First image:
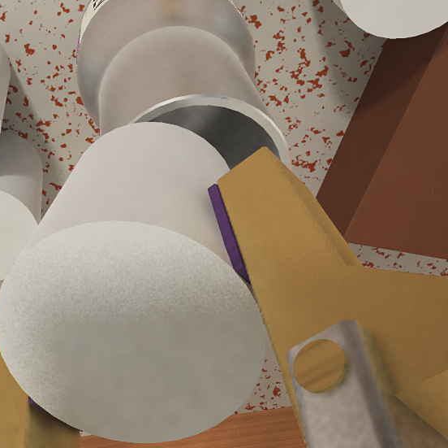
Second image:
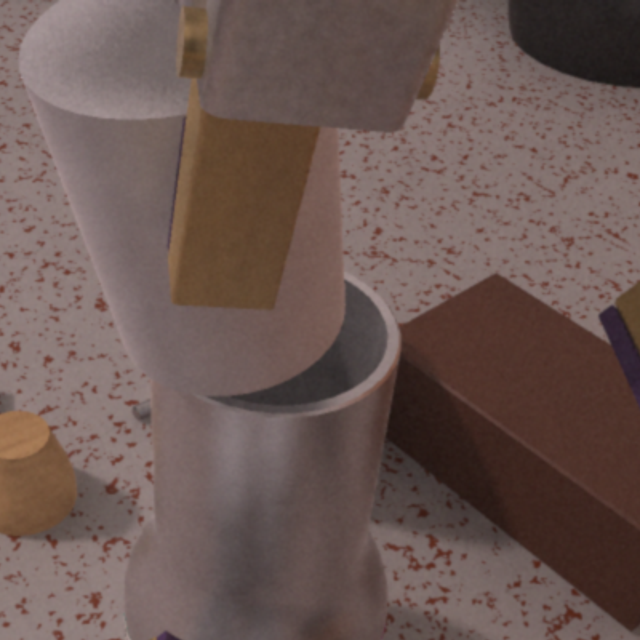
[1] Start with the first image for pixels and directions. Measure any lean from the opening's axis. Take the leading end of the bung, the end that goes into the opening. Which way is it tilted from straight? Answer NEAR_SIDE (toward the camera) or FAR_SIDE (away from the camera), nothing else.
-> FAR_SIDE
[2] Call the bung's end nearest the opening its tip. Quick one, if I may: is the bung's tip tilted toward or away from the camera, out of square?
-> Away
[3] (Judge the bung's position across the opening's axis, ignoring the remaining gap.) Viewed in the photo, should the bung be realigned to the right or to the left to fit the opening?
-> Right
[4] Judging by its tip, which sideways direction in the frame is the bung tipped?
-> Right
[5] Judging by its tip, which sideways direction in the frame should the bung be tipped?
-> Left
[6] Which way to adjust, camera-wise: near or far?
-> Far.
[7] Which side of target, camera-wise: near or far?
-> Near.
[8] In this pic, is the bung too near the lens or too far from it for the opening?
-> Too near
